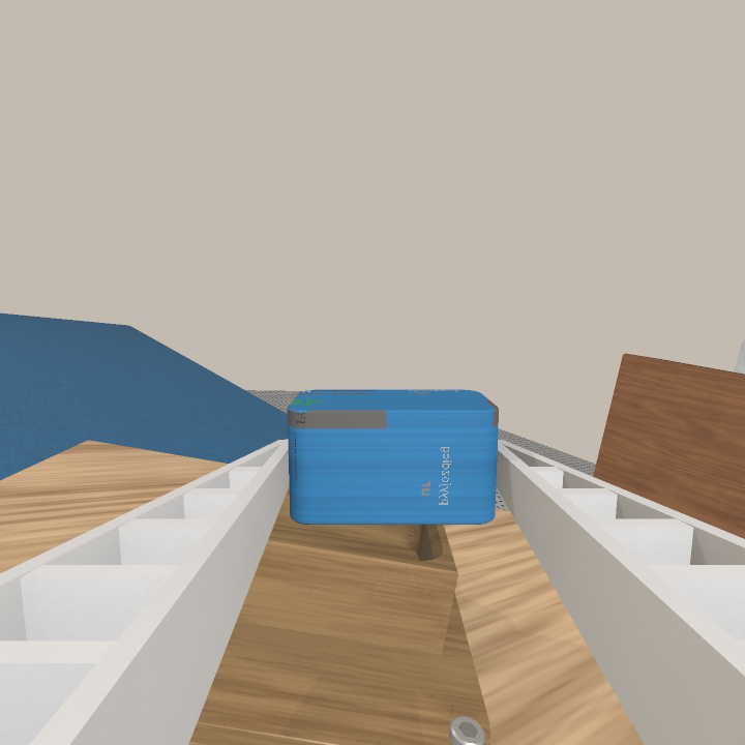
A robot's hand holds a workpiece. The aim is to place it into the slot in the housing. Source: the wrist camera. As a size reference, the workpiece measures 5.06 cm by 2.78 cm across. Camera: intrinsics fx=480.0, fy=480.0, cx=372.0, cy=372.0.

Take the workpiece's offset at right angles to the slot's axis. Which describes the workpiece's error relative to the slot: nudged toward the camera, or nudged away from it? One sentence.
It's nudged away from the camera.
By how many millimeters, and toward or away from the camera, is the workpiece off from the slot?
4 mm away from the camera.
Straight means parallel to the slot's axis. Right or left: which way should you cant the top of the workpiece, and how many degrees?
Right, 10 degrees
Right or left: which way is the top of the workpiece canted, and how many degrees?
Left, 10 degrees
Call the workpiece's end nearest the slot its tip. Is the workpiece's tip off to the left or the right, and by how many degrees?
The right, 10°
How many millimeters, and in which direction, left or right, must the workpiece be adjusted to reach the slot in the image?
15 mm, left
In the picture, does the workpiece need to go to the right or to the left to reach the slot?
It needs to go to the left.
